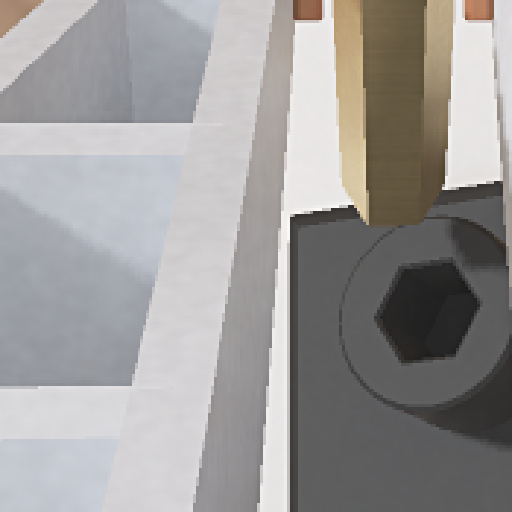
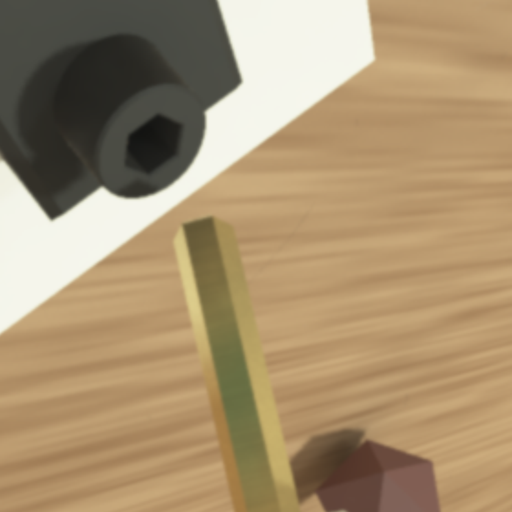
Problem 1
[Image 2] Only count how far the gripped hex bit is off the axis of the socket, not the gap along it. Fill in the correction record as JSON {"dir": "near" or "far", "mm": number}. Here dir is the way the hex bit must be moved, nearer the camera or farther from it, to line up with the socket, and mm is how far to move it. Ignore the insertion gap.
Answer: {"dir": "near", "mm": 7.7}
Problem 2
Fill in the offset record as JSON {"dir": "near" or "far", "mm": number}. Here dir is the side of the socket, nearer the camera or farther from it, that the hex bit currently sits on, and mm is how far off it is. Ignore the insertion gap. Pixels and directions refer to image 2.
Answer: {"dir": "far", "mm": 7.7}
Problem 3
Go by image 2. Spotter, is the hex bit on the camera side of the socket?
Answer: No
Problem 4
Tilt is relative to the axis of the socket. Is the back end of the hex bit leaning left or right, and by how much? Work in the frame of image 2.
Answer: Left, 24°
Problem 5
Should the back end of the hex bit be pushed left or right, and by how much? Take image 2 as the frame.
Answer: Right, 24°
